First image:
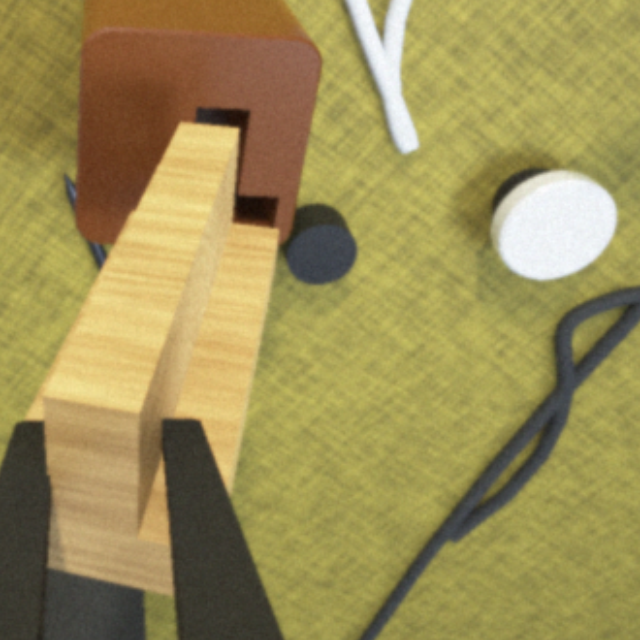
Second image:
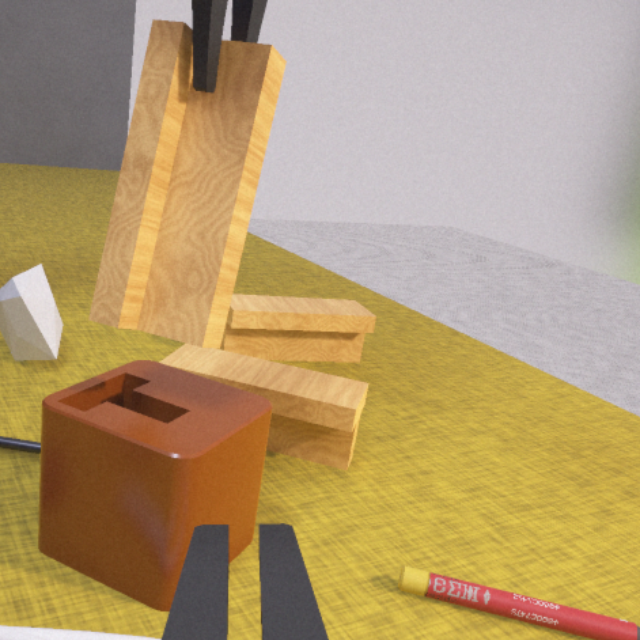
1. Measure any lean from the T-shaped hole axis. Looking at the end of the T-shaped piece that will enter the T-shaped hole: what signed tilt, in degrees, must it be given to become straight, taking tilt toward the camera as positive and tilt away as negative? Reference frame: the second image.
-14°

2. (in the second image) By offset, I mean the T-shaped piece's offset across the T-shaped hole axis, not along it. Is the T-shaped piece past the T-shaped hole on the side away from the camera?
Yes

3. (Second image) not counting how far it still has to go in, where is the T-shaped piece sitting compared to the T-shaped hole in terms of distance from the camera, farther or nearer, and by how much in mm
farther, 1.7 mm

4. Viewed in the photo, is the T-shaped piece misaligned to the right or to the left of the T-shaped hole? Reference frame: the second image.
Right

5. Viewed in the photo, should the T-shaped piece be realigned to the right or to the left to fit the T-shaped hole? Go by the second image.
Left

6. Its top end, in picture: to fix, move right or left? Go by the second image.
left

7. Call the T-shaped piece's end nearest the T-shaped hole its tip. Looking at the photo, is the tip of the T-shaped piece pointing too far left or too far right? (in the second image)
It's pointing too far left.

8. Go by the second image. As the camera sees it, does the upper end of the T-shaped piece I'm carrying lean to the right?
Yes
